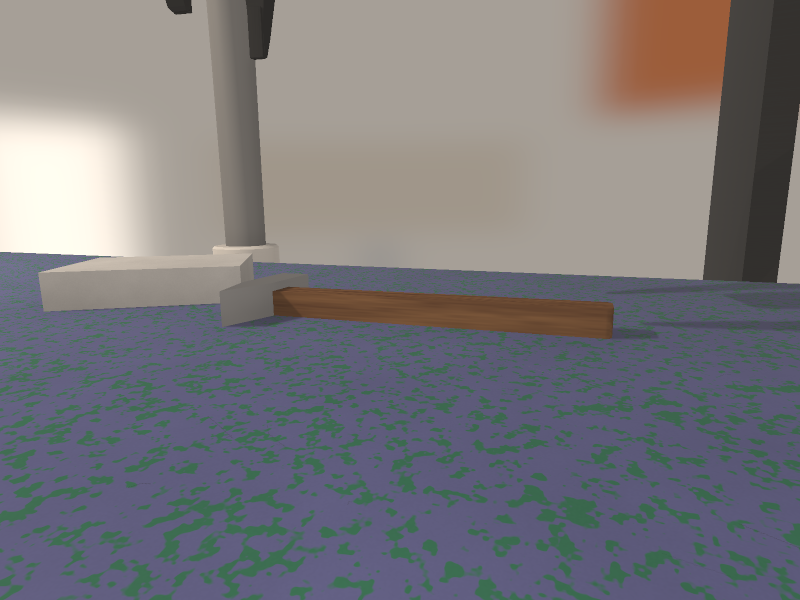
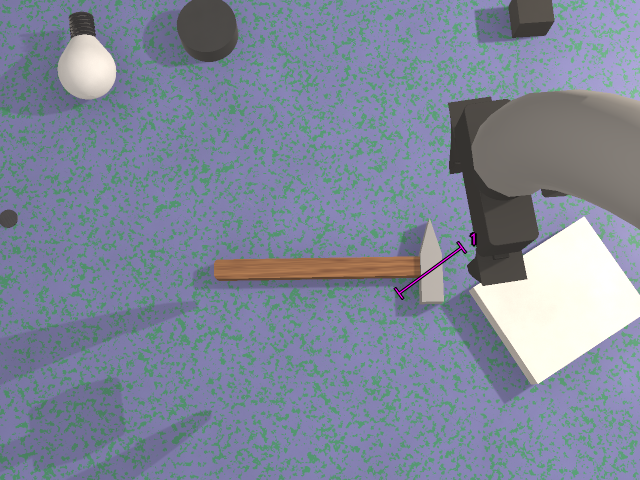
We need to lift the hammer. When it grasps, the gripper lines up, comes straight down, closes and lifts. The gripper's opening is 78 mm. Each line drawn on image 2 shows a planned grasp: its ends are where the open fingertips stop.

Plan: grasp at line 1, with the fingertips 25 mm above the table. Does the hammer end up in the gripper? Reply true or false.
false
